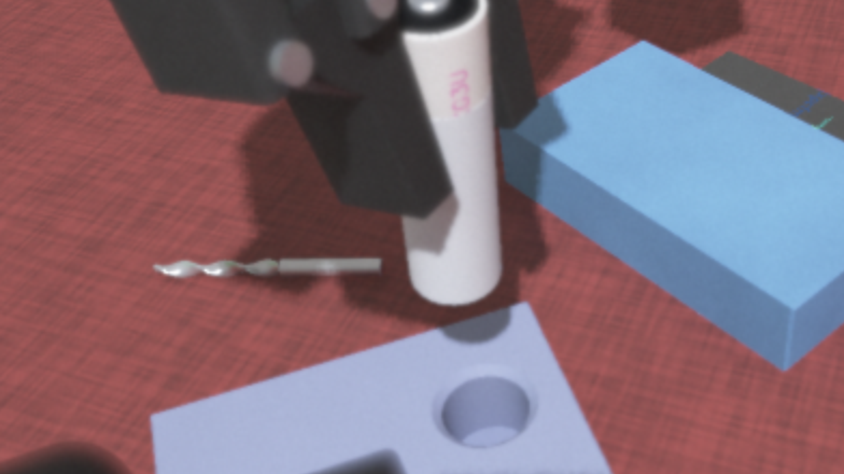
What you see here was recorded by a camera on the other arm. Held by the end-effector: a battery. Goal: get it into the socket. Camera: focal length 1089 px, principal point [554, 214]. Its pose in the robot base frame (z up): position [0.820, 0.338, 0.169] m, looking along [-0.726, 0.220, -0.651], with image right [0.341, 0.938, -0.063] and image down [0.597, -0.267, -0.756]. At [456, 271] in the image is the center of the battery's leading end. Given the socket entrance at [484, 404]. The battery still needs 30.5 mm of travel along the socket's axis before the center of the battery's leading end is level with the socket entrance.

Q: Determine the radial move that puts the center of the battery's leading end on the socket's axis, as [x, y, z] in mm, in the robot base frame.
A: [2.1, 0.8, 0.0]
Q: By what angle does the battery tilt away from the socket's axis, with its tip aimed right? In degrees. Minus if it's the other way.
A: -2.5
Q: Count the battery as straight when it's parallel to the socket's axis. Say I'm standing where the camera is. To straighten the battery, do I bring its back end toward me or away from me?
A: Away
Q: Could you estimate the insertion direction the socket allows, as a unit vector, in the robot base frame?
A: [0.00, 0.00, -1.00]
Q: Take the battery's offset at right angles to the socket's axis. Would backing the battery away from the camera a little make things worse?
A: Yes
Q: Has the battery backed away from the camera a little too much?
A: Yes
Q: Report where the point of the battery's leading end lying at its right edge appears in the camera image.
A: [500, 265]
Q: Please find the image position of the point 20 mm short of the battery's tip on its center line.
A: [446, 178]
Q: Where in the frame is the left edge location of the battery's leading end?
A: [411, 277]
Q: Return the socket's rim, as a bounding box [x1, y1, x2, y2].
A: [440, 370, 529, 440]
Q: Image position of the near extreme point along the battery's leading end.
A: [461, 305]
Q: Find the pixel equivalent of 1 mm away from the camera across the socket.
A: 4.4
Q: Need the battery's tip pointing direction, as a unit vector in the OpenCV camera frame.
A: [0.00, 0.71, 0.71]
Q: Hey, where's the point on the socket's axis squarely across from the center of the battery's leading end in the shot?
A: [464, 278]
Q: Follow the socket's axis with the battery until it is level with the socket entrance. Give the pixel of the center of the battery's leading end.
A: [477, 396]
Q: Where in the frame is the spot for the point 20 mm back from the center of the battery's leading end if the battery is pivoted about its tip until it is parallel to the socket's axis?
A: [439, 172]
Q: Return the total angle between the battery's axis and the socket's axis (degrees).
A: 5.3°
